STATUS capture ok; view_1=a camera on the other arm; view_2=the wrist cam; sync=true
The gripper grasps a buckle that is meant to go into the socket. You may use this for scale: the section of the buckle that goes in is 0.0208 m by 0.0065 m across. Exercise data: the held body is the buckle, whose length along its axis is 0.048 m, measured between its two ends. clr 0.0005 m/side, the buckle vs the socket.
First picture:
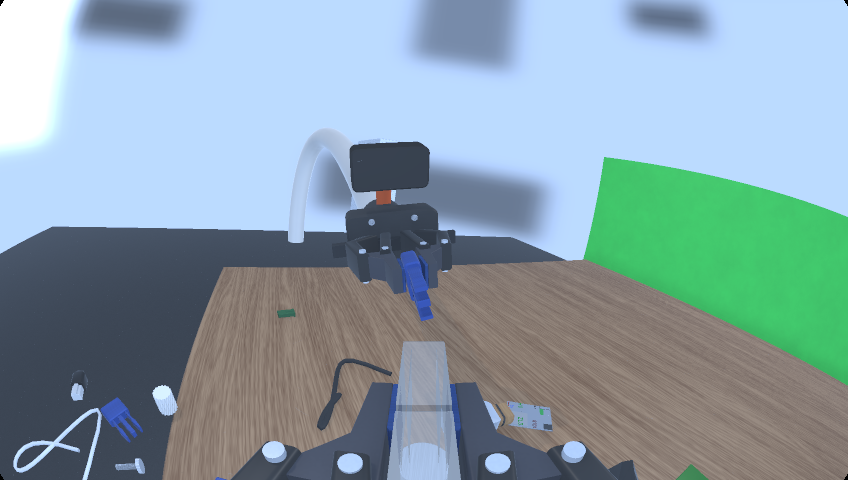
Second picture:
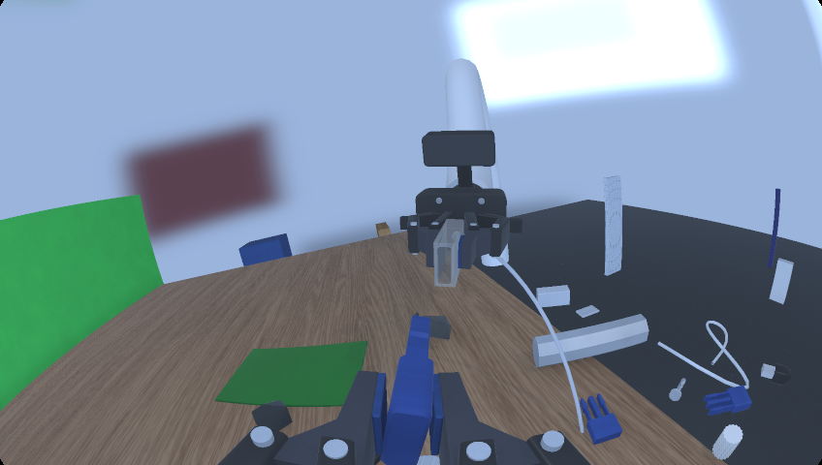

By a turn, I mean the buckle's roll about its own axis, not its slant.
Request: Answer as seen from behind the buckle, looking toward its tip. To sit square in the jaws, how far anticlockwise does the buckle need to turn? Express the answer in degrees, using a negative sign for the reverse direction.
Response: 7.4
